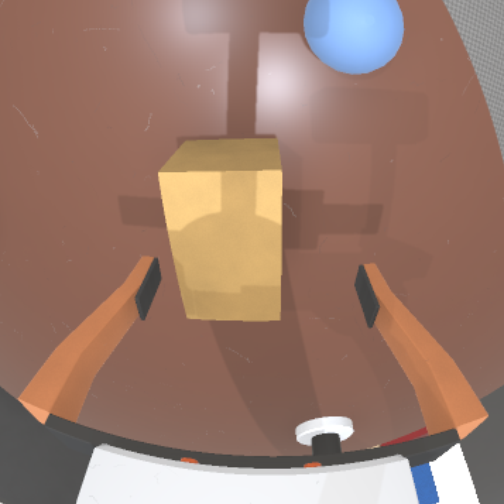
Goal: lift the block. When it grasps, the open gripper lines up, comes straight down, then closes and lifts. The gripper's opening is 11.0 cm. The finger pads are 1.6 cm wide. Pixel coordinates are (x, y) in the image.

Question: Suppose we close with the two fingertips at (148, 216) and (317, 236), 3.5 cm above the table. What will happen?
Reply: It's held firmly, and lifts cleanly.
